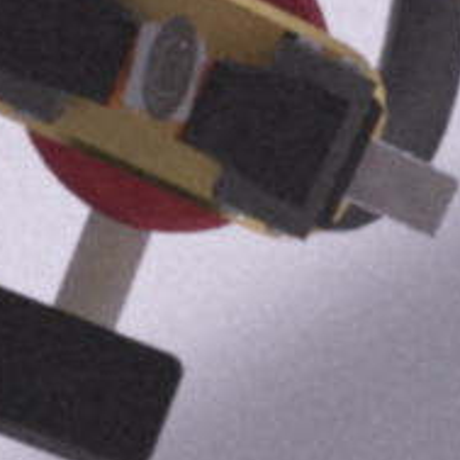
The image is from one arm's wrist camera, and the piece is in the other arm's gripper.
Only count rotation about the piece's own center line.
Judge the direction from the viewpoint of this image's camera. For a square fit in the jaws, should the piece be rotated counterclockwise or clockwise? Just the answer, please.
Clockwise
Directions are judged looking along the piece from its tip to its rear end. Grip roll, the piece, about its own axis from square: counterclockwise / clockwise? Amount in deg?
9° counterclockwise
